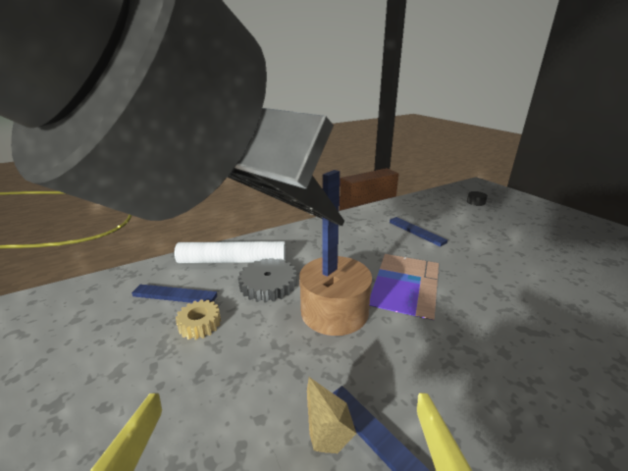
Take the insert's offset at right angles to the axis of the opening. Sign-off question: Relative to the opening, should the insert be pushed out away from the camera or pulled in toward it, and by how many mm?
Out away from the camera, 4 mm

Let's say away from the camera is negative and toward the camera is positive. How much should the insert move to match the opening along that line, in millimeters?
-4 mm

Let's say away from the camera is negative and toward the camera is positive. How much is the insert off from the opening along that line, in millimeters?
+4 mm
